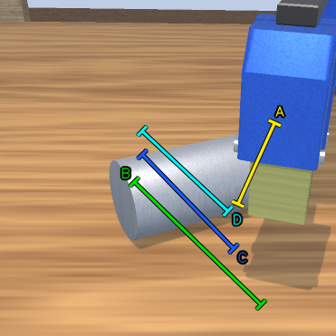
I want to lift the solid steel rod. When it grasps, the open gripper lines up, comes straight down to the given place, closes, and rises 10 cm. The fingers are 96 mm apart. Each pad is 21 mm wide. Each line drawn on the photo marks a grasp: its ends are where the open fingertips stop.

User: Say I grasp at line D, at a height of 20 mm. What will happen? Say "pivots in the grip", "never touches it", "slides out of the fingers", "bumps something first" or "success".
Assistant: success
